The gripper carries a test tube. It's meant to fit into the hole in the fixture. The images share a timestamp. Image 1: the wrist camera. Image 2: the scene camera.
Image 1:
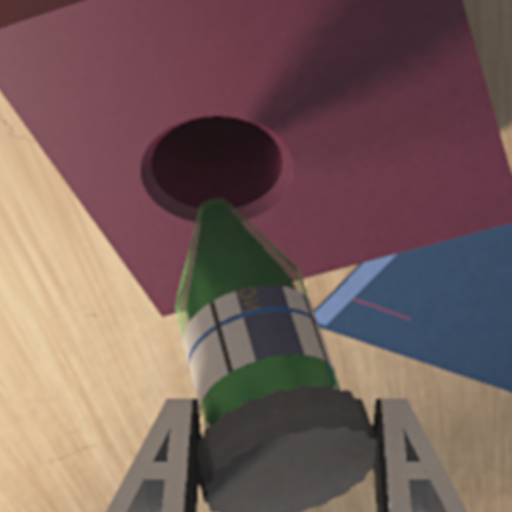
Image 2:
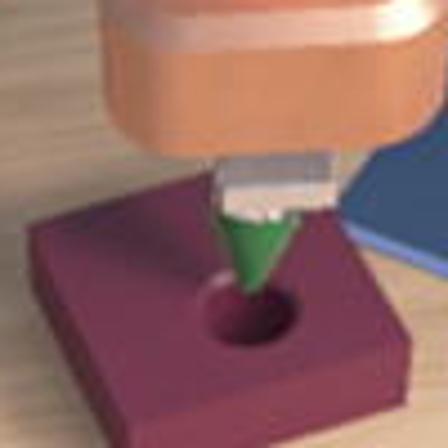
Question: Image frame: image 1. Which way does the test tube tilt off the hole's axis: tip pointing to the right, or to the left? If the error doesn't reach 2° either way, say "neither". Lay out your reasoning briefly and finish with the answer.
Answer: Tip at [214, 208]
30 mm back along its center line: [264, 378]
If it were straight, that would be at [217, 375]
The difference has a component of 47.0 px to the right
At about 7.67 px/mm, that's 47.0 / 7.67 = 6.1 mm
Its rear end leans asin(6.1 / 30) = 12° that way, so its tip points to the left
=> left
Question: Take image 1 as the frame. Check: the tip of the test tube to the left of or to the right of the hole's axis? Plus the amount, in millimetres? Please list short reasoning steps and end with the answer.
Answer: Tip at [214, 208], hole at [217, 172]
Gap along the axis ≈ 7.6 mm
Pushed straight in, it lands at [213, 172]
Its miss has a component of 4.0 px to the left
Scale that way ≈ 6.53 px/mm
Offset = 4.0 / 6.53 = 0.6 mm
=> 0.6 mm left
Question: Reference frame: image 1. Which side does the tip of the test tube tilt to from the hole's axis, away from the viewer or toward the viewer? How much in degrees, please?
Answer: 4° toward
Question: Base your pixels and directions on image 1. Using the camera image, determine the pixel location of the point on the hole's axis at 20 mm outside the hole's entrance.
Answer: [219, 271]
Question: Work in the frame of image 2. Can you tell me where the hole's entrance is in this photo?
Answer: [247, 308]
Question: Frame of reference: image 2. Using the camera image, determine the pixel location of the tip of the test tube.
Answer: [248, 285]
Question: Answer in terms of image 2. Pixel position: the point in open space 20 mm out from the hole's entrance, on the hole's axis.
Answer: [249, 241]
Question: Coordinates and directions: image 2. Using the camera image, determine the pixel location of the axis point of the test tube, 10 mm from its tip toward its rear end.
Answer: [251, 245]
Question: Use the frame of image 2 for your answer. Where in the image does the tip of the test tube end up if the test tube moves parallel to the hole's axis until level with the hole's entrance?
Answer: [247, 310]
